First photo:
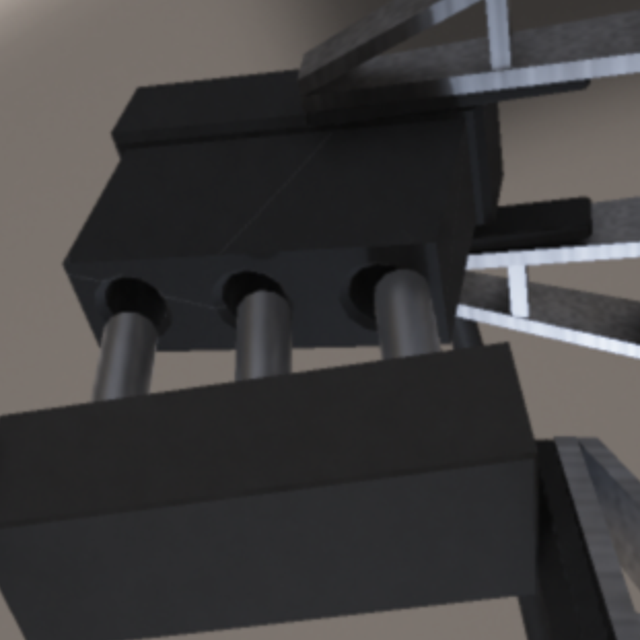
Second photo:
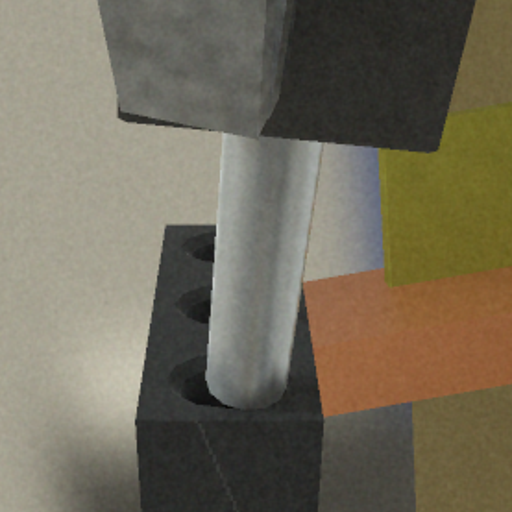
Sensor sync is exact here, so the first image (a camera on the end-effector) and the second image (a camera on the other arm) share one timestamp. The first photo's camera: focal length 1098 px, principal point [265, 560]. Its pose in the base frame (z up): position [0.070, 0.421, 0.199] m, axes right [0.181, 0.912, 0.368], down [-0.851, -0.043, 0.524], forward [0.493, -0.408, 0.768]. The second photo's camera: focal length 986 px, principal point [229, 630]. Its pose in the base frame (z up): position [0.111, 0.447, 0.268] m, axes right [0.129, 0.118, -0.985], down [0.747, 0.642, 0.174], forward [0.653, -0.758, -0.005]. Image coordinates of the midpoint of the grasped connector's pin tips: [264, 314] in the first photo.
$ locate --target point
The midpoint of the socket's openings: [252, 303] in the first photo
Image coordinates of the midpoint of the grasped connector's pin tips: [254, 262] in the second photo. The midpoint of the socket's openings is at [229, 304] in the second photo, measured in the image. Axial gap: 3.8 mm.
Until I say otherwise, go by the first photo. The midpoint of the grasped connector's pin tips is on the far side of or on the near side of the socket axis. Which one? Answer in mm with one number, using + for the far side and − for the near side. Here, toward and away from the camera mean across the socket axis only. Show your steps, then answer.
The first photo: leading end at [264, 314], socket at [252, 303]
The second photo: leading end at [254, 262], socket at [229, 304]
Let g be the gap along the axis, d the offset away from the first photo's camera, and s the offset to the right in the first photo
s ≈ 1.3 mm
In the first photo it looks 0.5 mm out along the axis: 0.67 g + 0.74 d - 0.01 s = 0.5
In the second photo it looks 1.7 mm across the axis (right is positive): -0.86 d - 0.5 s = 1.7
Solving: g = 3.8 mm, d = -2.7 mm
Answer: -2.7
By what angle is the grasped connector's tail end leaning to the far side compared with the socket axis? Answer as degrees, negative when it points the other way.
-11
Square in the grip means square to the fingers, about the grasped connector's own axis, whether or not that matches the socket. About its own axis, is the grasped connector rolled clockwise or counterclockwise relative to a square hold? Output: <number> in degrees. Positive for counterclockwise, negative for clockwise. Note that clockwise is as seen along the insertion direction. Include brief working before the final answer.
Across its leading end, its midline runs from [107, 338] to [427, 290]
Square in the fingers, that would run from [101, 312] to [426, 317]
So it's rolled about 11° counterclockwise
Answer: +11
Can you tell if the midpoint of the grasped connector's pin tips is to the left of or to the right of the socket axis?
right
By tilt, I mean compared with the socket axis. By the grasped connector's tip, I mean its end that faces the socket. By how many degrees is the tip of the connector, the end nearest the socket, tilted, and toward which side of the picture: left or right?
11° to the left
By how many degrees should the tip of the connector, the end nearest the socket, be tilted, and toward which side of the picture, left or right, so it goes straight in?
11° to the right
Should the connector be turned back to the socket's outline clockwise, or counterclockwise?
counterclockwise
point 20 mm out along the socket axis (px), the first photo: [191, 462]
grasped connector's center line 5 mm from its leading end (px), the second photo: [262, 191]
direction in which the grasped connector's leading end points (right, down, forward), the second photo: [-0.07, 0.58, 0.81]
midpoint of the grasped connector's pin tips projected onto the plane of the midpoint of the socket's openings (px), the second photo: [253, 317]
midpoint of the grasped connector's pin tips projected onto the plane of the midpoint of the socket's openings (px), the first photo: [274, 287]
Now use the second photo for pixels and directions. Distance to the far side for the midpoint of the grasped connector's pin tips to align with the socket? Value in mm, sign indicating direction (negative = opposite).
+2.5
